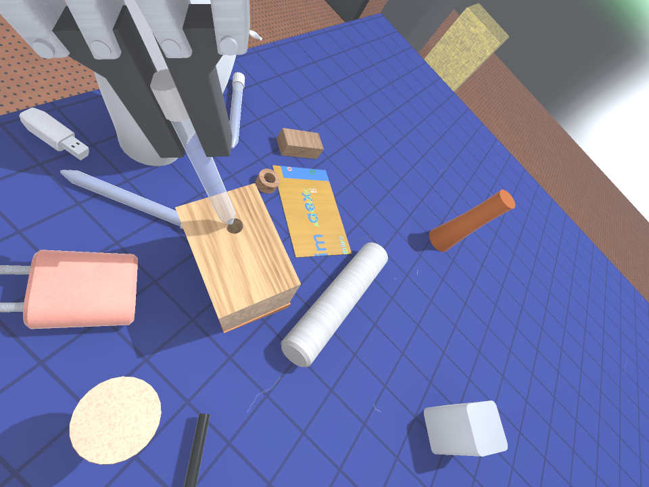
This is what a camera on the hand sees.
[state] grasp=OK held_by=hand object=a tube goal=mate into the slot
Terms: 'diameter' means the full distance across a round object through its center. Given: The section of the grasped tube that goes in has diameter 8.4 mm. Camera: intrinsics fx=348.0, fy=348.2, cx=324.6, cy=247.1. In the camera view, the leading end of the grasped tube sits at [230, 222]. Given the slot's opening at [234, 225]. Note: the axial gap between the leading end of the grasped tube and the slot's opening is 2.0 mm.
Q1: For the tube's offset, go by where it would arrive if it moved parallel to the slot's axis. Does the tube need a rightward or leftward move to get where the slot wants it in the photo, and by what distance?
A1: Rightward, 2 mm
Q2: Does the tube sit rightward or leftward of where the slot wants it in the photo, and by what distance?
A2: Leftward, 2 mm
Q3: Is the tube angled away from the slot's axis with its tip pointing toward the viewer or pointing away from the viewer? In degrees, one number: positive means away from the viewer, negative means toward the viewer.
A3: -10
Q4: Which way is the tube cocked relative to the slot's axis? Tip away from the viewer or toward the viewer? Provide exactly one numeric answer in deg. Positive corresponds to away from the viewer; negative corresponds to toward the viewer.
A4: -10
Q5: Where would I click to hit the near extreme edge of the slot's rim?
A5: [235, 233]
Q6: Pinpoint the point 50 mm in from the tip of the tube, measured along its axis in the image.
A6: [200, 157]
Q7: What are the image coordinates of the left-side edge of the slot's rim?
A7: [225, 226]
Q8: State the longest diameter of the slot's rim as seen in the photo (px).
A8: 17 px
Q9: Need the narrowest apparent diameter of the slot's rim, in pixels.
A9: 15 px
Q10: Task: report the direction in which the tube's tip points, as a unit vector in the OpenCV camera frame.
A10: [0.00, 0.46, 0.89]
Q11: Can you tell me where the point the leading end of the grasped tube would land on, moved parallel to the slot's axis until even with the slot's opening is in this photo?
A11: [230, 224]
